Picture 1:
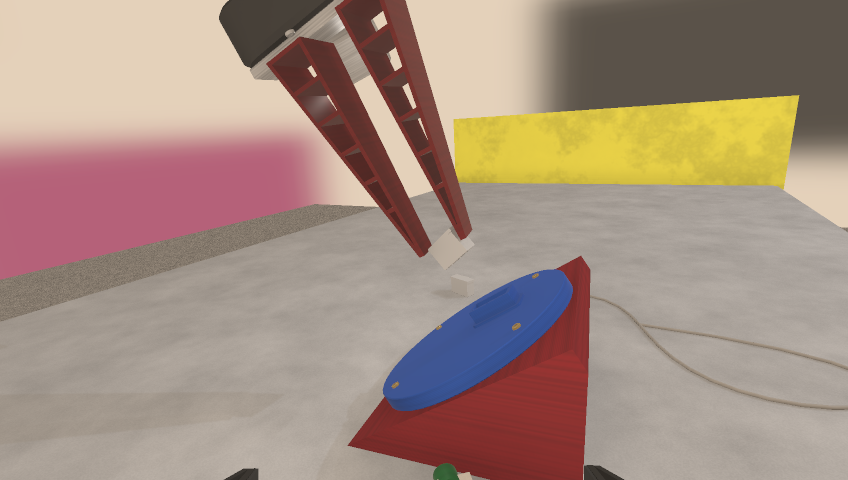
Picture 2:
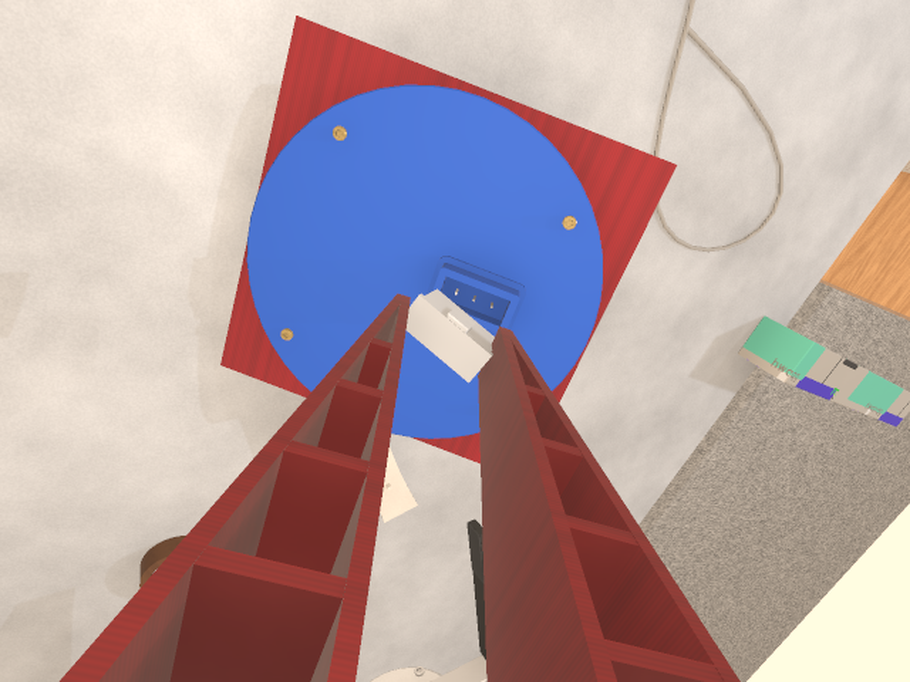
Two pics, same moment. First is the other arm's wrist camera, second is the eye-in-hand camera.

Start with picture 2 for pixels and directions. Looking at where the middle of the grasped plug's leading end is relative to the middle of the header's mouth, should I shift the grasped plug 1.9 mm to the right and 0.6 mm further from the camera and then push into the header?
Not yet. Swing the grasped plug's back end 8 degrees to the right and 5 degrees further from the camera, pivoting on its leading end. Roll it 17 degrees anticlockwise, as seen from its back end. Then make that move, and slide it straight in.

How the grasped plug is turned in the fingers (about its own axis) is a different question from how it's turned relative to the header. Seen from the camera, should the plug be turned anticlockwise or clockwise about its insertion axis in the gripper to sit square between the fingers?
Anticlockwise

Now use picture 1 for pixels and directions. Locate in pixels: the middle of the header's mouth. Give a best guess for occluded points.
[490, 298]

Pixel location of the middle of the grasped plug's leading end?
[459, 257]

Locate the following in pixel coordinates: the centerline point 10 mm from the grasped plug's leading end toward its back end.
[448, 244]

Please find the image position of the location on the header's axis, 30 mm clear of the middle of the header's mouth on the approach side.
[460, 252]

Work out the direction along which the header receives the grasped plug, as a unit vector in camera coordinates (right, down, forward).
[0.56, 0.83, 0.03]

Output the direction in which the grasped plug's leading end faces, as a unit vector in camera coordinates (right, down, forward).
[0.64, 0.76, -0.10]

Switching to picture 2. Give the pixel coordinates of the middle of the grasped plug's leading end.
[458, 326]

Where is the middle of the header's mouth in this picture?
[473, 301]

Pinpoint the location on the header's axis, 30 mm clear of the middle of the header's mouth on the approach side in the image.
[463, 333]

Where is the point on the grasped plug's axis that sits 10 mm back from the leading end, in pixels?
[449, 334]

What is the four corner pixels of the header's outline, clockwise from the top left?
[445, 276], [510, 301], [500, 326], [436, 302]

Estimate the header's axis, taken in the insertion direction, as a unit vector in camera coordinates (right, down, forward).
[0.11, -0.35, 0.93]

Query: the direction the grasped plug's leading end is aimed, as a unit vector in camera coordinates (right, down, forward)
[0.23, -0.22, 0.95]

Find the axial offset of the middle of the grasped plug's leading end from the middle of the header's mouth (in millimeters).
27.6

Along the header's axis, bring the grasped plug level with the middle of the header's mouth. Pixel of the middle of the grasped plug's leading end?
[468, 298]

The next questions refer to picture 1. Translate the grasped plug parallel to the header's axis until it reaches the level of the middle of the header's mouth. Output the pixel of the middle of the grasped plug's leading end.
[487, 299]
